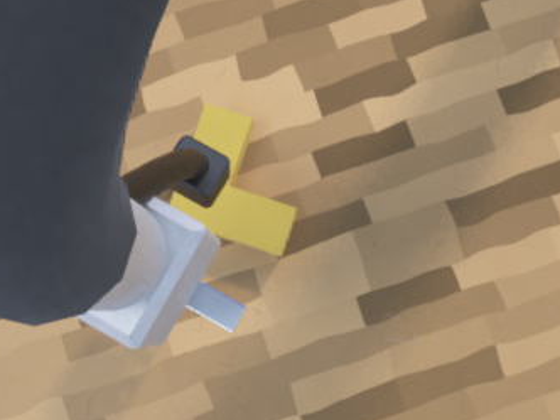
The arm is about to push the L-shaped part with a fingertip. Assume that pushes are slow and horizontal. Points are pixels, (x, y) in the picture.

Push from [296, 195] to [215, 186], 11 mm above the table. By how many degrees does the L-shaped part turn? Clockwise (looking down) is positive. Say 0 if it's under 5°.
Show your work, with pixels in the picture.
In the picture, it goes mostly left.
The center of mass is at [227, 189].
The push's line passes through the center of mass.
Pushing left, through the center of mass, slides it with almost no turn.
Answer: 0
